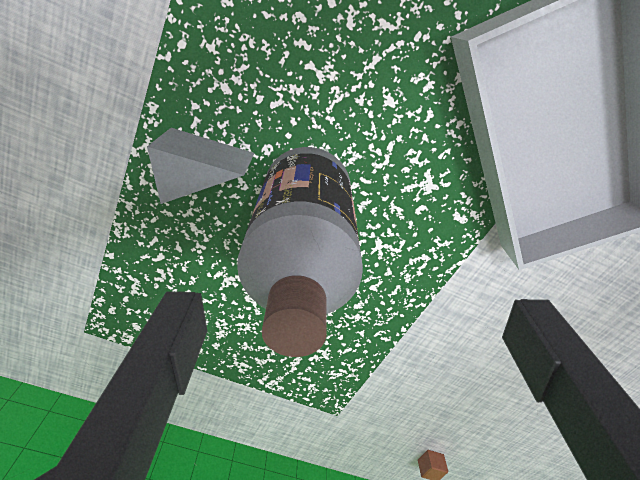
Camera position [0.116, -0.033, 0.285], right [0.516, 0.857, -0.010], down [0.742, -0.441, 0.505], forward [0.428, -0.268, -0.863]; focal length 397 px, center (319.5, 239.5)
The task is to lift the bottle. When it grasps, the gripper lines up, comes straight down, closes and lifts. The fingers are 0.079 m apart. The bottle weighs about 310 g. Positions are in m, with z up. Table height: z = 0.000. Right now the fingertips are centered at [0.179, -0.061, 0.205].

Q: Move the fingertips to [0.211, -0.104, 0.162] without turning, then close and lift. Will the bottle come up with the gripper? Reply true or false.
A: false

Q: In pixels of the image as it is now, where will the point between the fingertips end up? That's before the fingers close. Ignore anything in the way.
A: [293, 335]

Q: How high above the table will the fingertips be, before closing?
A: 0.162 m
